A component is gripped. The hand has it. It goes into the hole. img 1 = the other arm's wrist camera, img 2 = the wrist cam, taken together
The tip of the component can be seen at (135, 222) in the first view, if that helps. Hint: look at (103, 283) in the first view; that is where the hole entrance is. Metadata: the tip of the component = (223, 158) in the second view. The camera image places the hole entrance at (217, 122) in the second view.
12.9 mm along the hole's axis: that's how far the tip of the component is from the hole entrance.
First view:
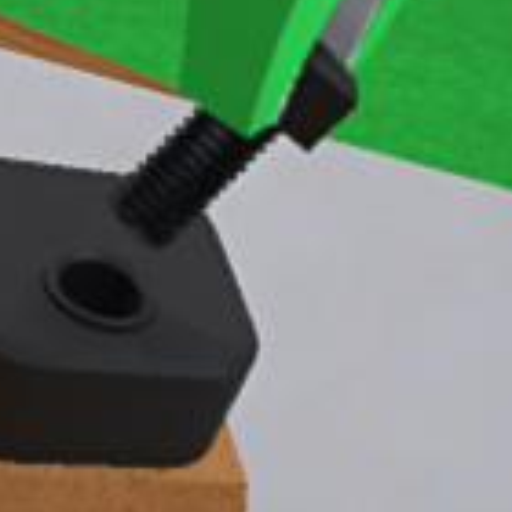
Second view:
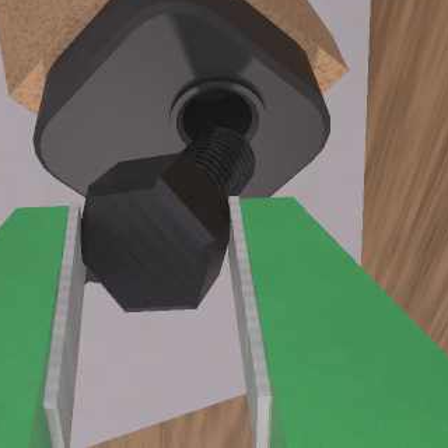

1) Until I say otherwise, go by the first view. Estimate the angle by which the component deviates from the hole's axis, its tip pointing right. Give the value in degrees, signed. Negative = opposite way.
-23
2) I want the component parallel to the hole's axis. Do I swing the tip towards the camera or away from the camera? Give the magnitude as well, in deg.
Away, 17°
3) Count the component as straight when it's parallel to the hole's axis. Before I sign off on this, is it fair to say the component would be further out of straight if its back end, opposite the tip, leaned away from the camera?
Yes
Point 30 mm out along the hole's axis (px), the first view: (167, 124)
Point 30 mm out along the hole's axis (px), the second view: (233, 229)
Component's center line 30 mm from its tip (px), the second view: (157, 229)
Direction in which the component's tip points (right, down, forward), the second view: [0.40, -0.23, 0.89]
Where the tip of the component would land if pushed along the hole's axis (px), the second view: (217, 117)
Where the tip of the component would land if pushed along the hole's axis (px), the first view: (109, 287)
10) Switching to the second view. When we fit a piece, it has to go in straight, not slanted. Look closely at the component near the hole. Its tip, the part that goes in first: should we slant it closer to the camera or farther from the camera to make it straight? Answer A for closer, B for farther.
A
